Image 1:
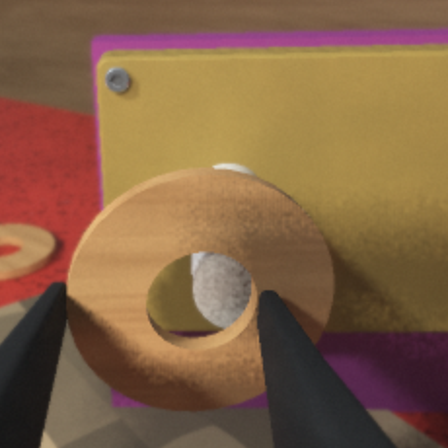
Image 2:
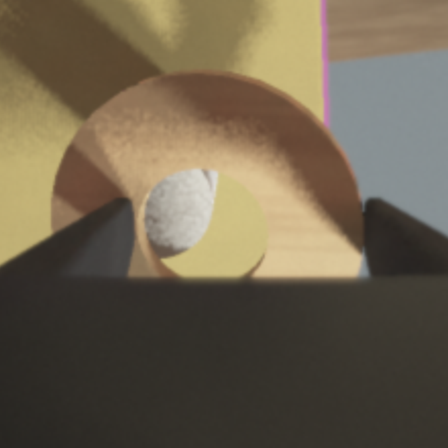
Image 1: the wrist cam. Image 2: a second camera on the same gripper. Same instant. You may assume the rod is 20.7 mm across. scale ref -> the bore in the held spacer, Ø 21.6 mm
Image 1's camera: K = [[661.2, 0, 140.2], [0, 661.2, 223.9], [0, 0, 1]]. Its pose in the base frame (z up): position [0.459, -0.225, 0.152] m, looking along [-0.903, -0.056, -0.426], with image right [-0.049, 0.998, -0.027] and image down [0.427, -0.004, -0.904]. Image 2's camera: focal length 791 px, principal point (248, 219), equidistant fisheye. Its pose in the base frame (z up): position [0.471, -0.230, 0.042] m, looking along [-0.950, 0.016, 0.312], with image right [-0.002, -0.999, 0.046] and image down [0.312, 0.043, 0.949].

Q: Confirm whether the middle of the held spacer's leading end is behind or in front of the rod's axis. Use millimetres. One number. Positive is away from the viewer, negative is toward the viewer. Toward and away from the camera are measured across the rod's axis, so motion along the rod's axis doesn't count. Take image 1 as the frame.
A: -3.6
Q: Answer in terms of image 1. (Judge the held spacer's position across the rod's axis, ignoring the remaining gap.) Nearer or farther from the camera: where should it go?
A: farther
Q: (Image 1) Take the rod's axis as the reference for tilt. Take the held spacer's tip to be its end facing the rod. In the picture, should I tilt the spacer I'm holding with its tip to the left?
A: No
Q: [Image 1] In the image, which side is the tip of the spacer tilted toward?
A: Left
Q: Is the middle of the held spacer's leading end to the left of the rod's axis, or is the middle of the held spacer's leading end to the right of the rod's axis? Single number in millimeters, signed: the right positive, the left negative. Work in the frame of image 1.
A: -9.0
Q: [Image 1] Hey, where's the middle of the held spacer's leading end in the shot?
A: (198, 291)
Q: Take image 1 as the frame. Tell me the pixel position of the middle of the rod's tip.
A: (243, 289)
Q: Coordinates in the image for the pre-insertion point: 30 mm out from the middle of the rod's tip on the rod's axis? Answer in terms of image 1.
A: (259, 383)
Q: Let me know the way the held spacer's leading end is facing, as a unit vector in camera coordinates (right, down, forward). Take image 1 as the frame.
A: [-0.08, -0.39, 0.92]
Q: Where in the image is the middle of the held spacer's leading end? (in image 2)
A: (206, 223)
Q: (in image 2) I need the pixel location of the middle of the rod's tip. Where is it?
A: (153, 203)
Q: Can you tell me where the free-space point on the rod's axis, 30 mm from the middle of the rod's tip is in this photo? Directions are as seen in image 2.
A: (127, 267)
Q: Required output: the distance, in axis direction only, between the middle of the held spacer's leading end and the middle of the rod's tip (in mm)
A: 4.9
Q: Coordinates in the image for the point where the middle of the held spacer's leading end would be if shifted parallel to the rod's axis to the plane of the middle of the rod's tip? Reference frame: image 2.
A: (208, 214)
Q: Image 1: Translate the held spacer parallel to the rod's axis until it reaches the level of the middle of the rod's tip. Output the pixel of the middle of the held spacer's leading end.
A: (197, 279)
